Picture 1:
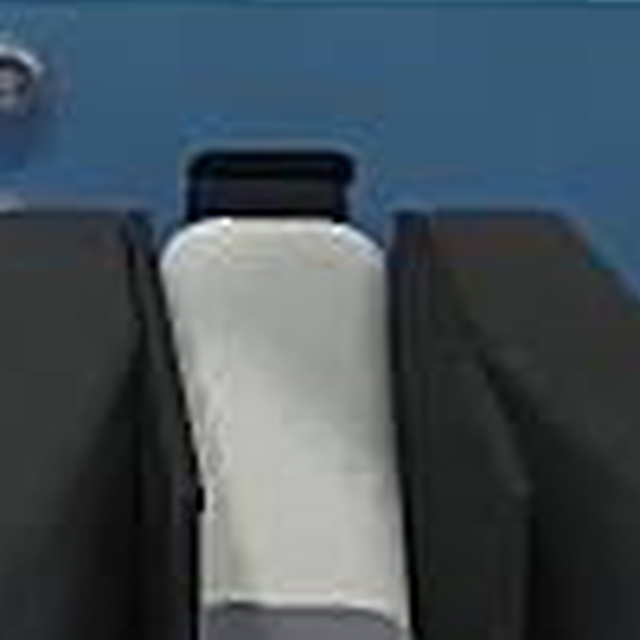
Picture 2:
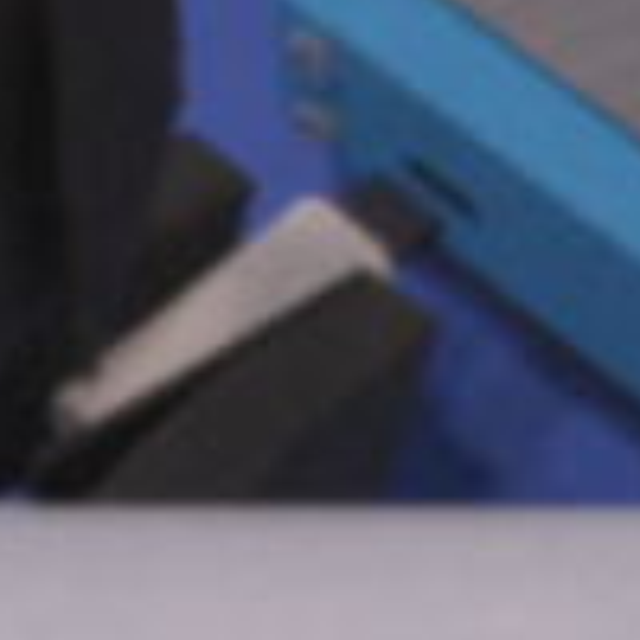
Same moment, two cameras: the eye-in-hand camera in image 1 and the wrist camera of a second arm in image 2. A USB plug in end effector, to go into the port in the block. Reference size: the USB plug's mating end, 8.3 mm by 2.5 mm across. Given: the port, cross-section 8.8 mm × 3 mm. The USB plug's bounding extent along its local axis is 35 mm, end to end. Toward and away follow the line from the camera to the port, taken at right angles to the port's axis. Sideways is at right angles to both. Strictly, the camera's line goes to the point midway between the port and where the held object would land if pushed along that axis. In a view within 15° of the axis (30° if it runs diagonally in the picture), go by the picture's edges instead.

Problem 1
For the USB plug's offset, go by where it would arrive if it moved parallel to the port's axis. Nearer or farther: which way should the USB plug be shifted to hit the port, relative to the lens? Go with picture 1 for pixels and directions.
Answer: Farther
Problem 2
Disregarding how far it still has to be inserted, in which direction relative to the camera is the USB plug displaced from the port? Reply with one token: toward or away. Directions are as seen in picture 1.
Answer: toward
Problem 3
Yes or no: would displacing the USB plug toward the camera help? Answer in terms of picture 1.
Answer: No
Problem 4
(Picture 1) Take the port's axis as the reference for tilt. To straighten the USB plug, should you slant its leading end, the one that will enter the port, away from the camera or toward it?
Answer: toward
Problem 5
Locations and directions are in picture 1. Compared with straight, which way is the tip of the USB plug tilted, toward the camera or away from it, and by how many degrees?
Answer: Away from the camera, 3°
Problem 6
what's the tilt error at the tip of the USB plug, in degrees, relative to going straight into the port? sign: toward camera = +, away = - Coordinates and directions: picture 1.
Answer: -3°
